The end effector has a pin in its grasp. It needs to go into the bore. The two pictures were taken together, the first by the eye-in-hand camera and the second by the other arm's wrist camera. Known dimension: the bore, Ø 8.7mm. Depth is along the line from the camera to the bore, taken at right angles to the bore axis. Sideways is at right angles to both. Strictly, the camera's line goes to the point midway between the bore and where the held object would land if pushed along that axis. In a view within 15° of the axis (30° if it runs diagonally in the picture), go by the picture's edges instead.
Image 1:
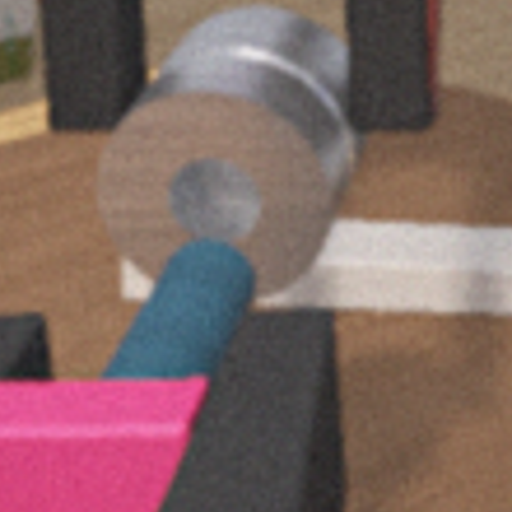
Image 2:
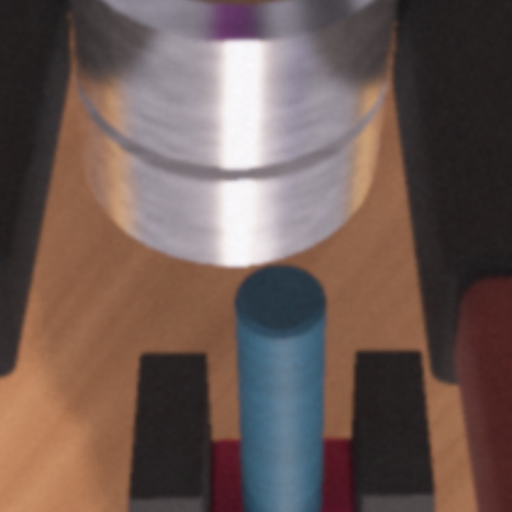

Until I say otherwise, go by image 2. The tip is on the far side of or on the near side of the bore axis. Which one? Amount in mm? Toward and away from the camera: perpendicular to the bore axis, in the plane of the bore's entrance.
Near side, 1.4 mm
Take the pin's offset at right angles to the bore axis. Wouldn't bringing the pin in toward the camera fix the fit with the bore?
No
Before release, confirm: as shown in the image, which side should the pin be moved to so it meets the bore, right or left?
Left
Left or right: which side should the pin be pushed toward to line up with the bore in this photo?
left
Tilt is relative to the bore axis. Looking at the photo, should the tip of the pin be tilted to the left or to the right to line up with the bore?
To the right.
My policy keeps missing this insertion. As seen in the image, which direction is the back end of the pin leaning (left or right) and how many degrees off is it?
Right, 3 degrees
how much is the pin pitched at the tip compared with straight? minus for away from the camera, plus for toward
-4°
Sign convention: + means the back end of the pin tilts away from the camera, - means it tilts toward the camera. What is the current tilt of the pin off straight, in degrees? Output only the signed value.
-4
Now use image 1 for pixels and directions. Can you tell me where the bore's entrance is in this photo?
x=214, y=200
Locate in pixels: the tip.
x=211, y=278
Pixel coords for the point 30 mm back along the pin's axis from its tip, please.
x=115, y=466
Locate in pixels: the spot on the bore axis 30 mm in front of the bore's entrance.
x=117, y=372
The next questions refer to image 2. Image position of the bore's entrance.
x=230, y=142
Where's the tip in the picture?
x=280, y=296
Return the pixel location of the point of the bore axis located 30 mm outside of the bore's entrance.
x=224, y=358
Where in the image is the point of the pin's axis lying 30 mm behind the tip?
x=282, y=494
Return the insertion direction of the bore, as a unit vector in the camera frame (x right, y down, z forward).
[0.05, -0.73, -0.69]
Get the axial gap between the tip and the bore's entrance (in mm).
17.9 mm
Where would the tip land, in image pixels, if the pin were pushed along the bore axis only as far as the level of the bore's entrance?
x=290, y=159
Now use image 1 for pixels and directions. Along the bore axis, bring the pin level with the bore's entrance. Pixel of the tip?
x=259, y=185
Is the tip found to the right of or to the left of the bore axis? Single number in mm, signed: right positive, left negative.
3.0
